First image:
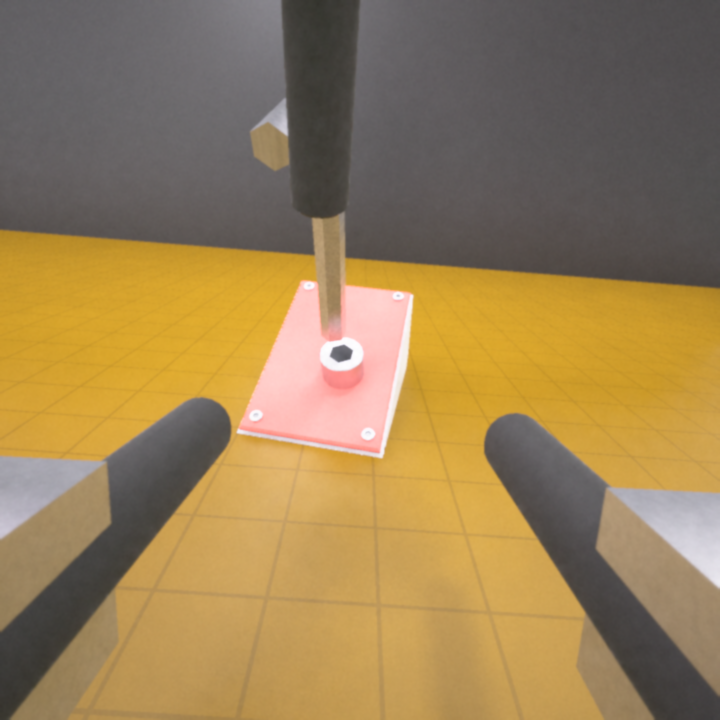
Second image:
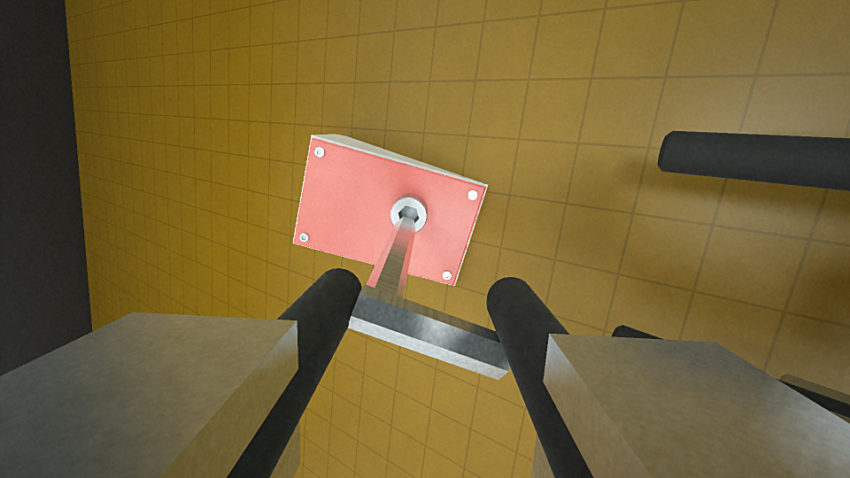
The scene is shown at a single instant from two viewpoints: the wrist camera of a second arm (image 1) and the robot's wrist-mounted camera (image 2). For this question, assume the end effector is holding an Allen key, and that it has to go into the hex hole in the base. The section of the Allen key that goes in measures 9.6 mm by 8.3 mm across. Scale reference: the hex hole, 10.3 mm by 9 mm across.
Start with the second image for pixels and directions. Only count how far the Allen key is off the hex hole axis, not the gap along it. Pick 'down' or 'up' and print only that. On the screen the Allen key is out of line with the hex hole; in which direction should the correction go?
up

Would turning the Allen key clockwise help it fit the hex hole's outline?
No.

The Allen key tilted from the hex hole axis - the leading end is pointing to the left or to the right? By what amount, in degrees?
0.1° left

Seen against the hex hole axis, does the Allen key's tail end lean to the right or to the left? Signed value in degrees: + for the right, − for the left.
0.1

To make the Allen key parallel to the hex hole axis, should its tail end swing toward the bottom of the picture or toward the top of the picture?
Down

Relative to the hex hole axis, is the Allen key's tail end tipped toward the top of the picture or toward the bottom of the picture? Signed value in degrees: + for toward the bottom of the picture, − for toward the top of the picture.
-2.4
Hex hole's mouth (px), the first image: [341, 353]
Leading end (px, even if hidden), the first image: [333, 334]
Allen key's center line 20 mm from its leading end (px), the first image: [331, 295]
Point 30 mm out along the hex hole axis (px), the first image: [336, 297]
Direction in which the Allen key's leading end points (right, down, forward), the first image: [-0.01, 0.63, 0.77]
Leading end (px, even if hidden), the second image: [405, 226]
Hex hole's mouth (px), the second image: [408, 216]
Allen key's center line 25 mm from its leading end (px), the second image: [400, 241]
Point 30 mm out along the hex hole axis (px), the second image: [403, 233]
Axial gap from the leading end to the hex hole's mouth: 10.6 mm
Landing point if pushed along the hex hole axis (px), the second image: [407, 220]
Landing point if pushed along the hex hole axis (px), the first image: [335, 352]
